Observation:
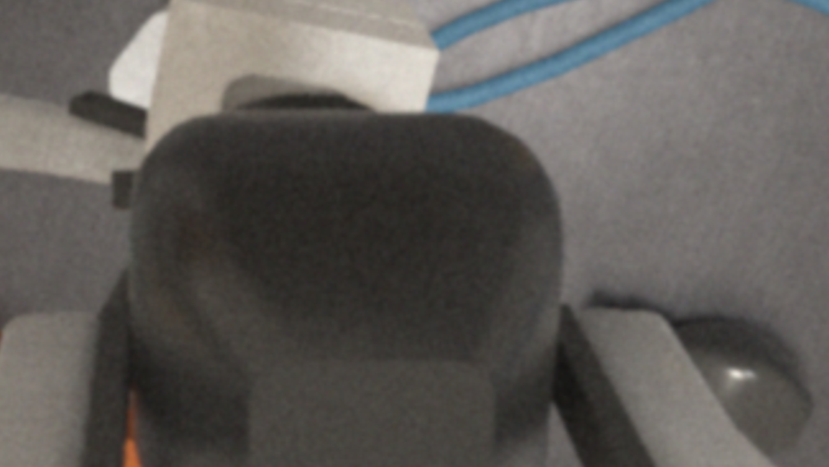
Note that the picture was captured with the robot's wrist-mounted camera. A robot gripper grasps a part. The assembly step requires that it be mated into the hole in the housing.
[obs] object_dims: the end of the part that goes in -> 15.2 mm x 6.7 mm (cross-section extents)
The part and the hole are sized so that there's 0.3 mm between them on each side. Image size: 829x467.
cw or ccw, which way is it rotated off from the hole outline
ccw

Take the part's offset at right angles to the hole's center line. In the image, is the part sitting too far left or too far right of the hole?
Right

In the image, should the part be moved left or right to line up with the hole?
Left

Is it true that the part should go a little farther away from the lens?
Yes
